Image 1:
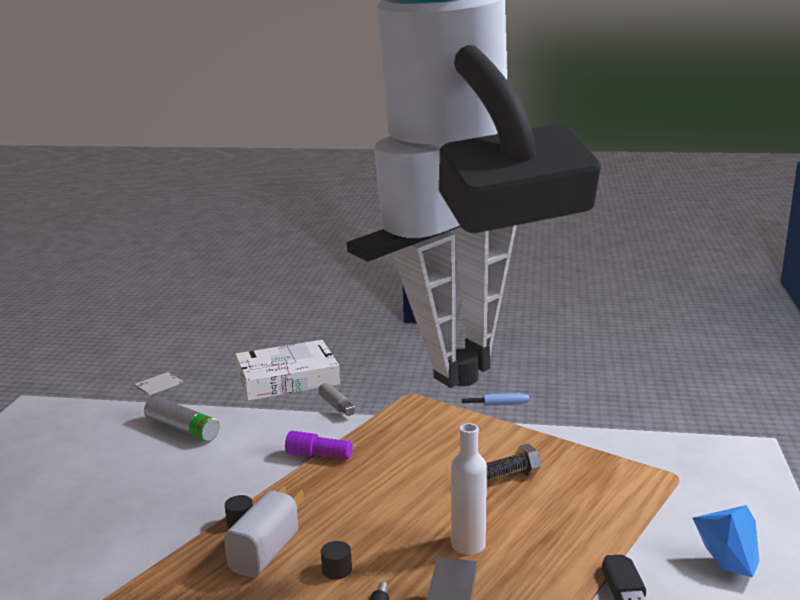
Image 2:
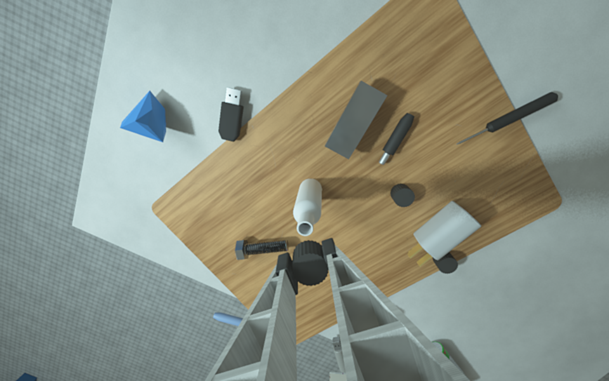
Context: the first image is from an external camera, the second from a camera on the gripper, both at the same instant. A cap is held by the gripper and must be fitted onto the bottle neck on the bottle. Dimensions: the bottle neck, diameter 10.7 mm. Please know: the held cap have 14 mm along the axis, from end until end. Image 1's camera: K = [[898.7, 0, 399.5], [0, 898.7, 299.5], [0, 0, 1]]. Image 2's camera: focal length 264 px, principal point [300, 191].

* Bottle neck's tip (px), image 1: [469, 427]
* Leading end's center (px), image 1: [462, 378]
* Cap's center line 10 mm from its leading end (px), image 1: [462, 362]
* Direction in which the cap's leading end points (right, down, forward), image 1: [0.08, 0.89, 0.45]
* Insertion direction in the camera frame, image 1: [0.02, 0.93, 0.37]
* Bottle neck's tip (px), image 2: [305, 228]
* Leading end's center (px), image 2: [309, 255]
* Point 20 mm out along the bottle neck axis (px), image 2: [302, 244]
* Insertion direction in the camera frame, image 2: [0.08, -0.33, 0.94]
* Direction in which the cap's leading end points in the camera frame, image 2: [0.00, -0.26, 0.96]
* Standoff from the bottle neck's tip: 33.5 mm
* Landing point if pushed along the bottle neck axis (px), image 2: [311, 226]
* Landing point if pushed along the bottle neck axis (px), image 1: [462, 430]

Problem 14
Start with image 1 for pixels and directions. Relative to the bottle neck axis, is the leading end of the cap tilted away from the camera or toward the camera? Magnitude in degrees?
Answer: Away, 5°

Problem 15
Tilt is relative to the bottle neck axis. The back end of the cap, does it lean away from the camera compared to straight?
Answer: No
